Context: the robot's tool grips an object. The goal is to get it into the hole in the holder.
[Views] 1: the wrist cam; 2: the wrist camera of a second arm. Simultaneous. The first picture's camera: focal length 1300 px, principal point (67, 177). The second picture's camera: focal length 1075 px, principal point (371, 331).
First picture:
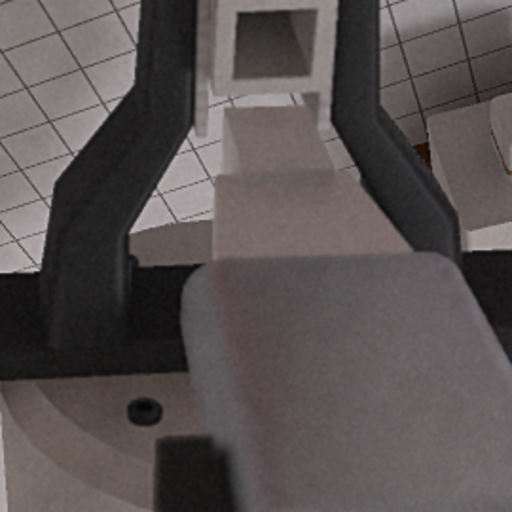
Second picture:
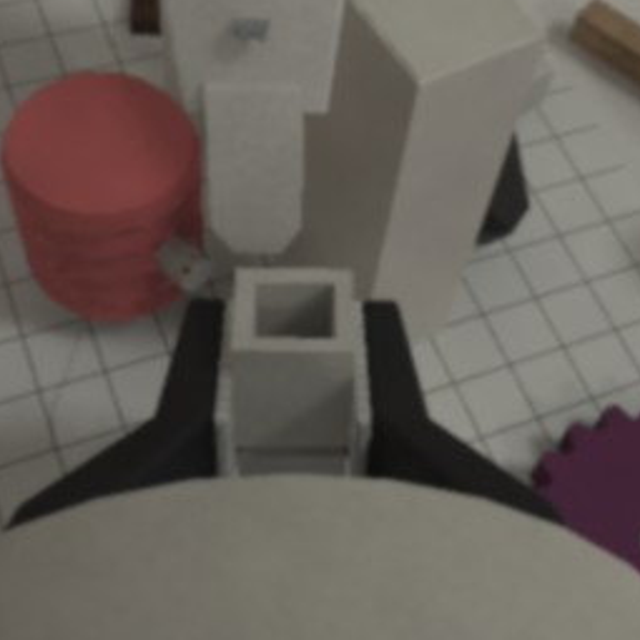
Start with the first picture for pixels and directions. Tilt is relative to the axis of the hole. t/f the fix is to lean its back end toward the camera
false
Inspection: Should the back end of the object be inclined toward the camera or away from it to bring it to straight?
The back end should be inclined 9° away from the camera.
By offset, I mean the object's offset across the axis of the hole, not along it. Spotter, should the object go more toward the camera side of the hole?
Yes
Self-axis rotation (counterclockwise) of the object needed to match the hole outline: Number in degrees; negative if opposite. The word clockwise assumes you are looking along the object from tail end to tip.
1
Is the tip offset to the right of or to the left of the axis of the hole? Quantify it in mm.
4.7 mm left
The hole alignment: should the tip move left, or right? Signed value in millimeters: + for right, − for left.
4.7
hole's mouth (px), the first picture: (274, 45)
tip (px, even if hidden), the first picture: (256, 126)
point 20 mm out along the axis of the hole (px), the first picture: (303, 139)
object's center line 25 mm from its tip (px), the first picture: (295, 235)
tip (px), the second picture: (258, 241)
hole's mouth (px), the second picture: (294, 308)
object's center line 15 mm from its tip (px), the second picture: (256, 115)
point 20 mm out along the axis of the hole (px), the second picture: (295, 175)
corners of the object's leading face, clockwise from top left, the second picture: (237, 229), (282, 230), (280, 253), (234, 252)
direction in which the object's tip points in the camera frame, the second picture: [-0.04, 0.82, 0.58]
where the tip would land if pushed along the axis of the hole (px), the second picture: (260, 324)
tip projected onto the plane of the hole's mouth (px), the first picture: (240, 66)
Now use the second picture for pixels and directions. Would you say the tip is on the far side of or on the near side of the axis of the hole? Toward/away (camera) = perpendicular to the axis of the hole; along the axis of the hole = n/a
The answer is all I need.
near side
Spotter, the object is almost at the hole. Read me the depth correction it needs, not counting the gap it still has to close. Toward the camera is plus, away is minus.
-2.9 mm
